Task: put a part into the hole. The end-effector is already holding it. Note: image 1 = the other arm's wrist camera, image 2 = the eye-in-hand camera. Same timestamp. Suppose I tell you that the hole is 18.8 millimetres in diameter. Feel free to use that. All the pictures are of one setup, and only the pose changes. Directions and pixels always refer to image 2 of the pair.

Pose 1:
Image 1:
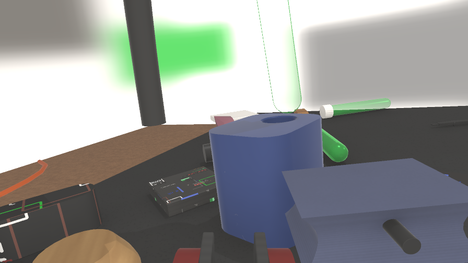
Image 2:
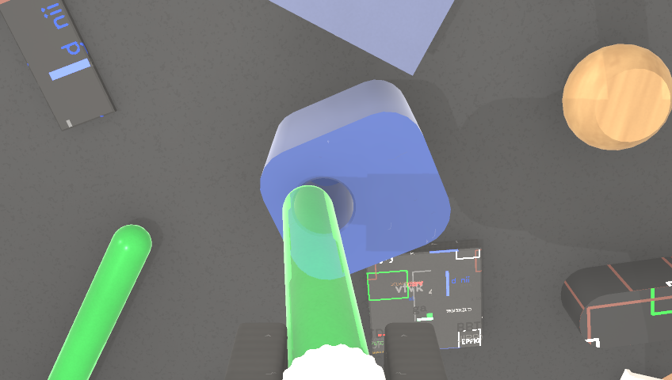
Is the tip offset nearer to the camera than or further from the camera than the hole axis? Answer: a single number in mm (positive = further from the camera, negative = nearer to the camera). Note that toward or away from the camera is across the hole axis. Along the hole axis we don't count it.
-2.5
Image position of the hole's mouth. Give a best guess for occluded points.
(323, 207)
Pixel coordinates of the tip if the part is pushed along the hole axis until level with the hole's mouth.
(307, 198)
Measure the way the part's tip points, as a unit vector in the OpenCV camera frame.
[-0.09, -0.33, 0.94]

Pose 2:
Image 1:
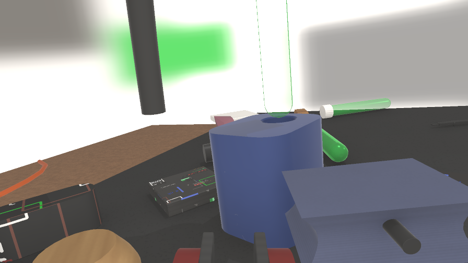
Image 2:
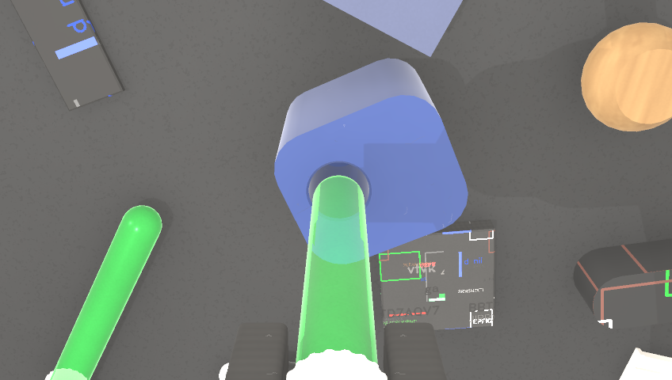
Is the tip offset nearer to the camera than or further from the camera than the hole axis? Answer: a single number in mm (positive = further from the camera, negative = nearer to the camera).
-0.6
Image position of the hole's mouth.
(339, 191)
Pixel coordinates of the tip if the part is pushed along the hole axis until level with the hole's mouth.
(338, 190)
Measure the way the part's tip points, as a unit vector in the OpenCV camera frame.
[0.01, -0.37, 0.93]
